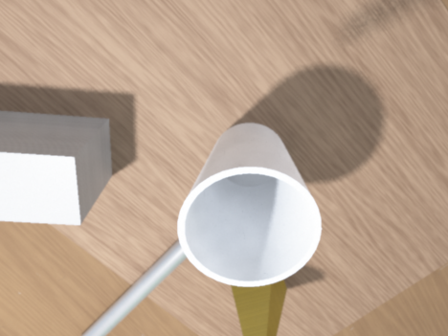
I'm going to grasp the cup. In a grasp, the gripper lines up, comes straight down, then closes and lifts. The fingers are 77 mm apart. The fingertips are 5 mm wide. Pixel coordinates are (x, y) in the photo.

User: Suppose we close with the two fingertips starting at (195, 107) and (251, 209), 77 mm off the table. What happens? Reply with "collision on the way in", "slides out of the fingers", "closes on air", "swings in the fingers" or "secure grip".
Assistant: secure grip
